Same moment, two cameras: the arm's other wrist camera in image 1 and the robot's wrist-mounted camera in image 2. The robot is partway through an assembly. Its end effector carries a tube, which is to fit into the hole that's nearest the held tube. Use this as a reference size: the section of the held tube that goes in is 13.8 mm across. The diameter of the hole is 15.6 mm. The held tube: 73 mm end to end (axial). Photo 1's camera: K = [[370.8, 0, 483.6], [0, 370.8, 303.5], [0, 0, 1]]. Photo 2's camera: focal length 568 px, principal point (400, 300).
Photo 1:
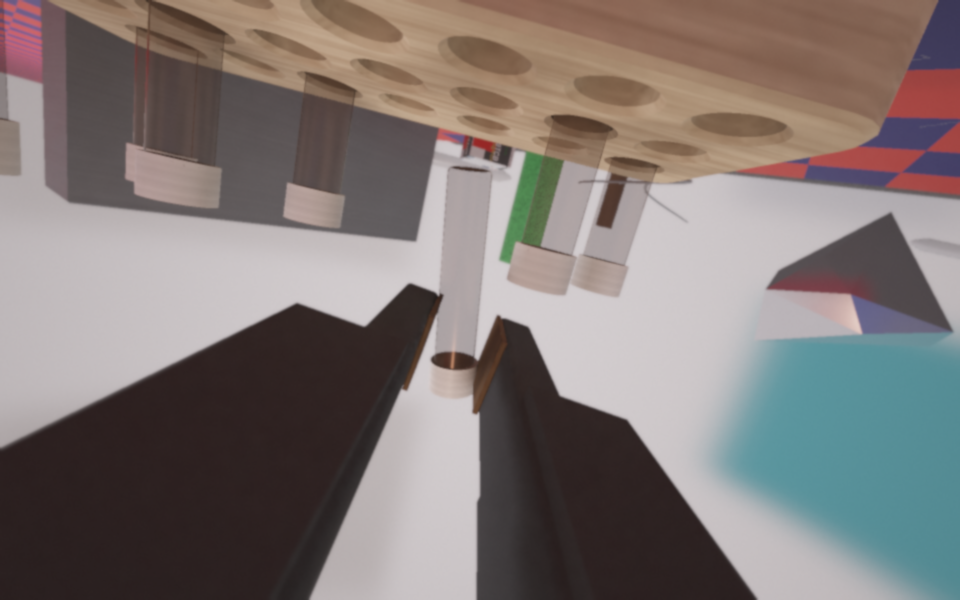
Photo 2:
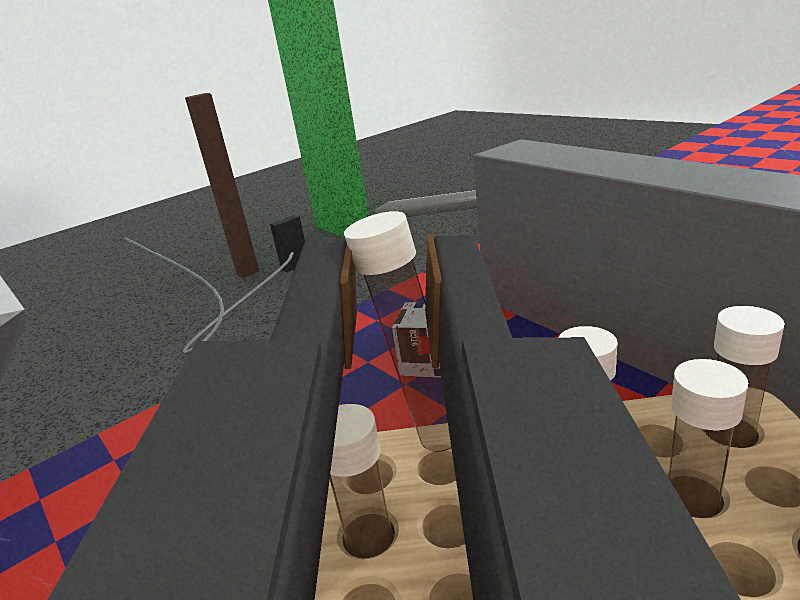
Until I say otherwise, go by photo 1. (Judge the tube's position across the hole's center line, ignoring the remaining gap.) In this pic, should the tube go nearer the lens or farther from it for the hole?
Farther
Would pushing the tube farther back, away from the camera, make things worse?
No
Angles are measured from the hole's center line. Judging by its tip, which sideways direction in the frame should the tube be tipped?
Right
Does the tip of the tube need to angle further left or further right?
Further right
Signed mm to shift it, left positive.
-1.7 mm
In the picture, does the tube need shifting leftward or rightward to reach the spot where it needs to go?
It needs shifting rightward.
